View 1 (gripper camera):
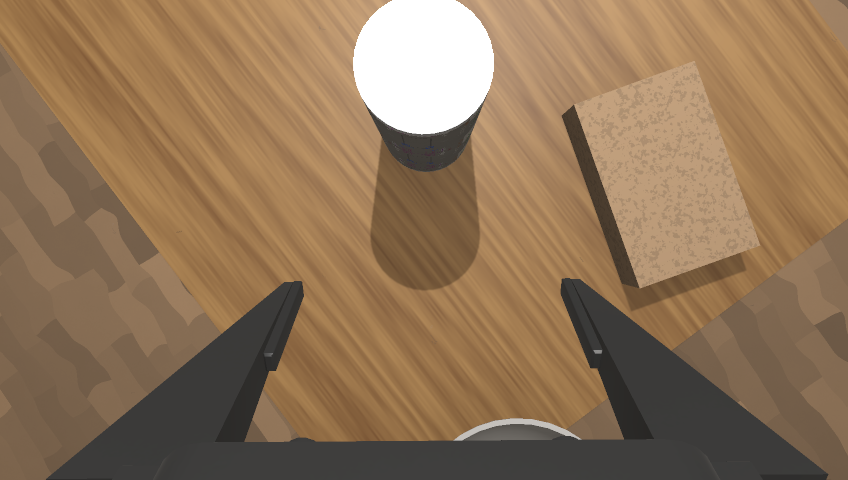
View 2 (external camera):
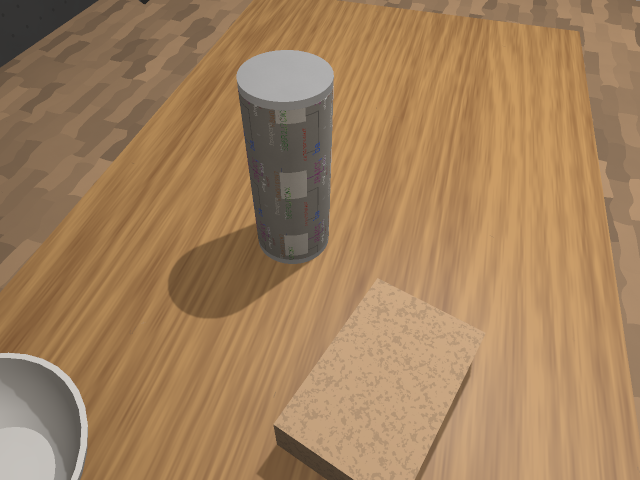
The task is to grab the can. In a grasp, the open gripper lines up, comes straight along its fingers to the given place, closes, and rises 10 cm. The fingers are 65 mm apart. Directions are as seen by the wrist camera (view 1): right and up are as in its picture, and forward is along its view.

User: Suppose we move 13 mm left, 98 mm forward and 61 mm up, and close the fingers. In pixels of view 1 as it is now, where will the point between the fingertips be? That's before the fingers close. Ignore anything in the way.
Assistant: (398, 125)

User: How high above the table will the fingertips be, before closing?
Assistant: 107 mm

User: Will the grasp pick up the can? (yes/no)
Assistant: no

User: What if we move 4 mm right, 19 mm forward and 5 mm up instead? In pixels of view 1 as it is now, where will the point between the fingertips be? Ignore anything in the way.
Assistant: (445, 264)

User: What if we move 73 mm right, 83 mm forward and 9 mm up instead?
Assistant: (611, 246)
